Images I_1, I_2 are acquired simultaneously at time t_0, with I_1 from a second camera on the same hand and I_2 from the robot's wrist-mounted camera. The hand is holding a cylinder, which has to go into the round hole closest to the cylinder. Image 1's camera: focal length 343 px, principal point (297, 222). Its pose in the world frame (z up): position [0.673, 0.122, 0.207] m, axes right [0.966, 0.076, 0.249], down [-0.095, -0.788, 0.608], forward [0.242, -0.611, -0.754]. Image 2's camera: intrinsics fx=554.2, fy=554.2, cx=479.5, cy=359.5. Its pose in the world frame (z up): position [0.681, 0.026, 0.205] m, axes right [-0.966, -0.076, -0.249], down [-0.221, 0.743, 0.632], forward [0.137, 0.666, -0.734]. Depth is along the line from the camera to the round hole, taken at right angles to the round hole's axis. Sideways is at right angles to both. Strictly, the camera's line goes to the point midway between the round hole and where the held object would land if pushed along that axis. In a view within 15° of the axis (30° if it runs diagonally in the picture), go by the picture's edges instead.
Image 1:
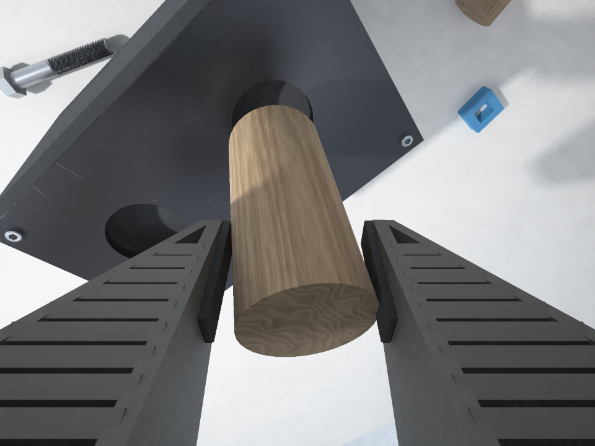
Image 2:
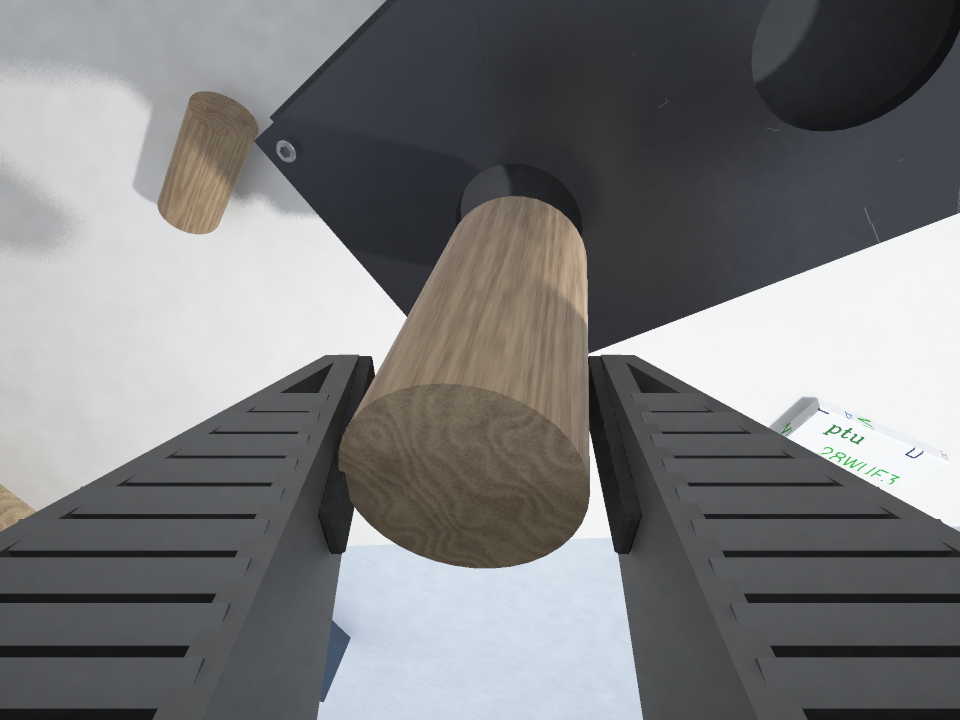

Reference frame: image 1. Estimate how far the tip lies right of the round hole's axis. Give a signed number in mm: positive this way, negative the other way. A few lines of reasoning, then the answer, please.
Tip at (274, 147), round hole at (273, 123)
Gap along the axis ≈ 15.5 mm
Pushed straight in, it lands at (264, 125)
Its miss has a component of 9.0 px left
Scale that way ≈ 3.16 px/mm
Offset = 9.0 / 3.16 = 2.8 mm
Final answer: -2.8
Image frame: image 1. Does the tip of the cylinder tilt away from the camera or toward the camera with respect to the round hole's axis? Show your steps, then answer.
If it were straight, the cylinder would be seen about 28° from end-on
It's seen about 34° from end-on
Its rear end leans 34 - 28 = 6° away from the camera, so its tip points toward the camera
Final answer: Toward
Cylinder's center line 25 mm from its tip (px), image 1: (286, 207)
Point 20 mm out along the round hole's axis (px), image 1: (287, 151)
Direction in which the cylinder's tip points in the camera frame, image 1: [-0.15, -0.71, 0.68]
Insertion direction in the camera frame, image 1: [-0.25, -0.61, 0.75]
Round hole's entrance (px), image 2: (517, 227)
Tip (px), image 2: (515, 265)
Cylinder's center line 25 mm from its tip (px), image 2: (498, 335)
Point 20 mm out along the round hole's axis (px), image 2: (494, 279)
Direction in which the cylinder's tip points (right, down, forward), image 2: [0.15, -0.54, 0.83]
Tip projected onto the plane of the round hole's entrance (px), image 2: (531, 226)
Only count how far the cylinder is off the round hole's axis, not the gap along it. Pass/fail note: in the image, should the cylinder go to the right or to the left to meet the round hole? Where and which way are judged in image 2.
To the left
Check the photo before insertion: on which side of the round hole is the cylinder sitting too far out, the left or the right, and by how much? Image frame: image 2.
The right, 2.6 mm
